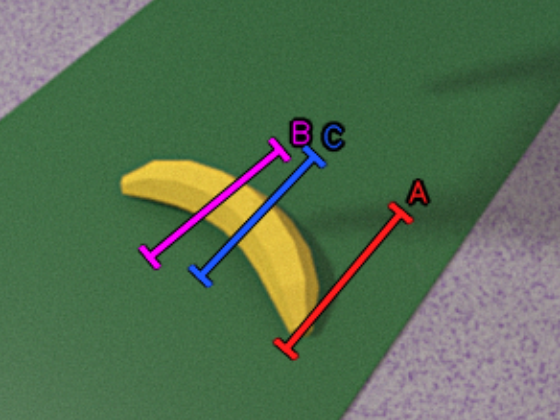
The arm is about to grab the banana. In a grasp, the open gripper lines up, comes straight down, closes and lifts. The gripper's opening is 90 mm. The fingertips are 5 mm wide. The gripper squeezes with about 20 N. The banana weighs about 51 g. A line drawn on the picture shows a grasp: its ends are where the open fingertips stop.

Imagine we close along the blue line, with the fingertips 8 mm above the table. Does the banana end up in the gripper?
Yes
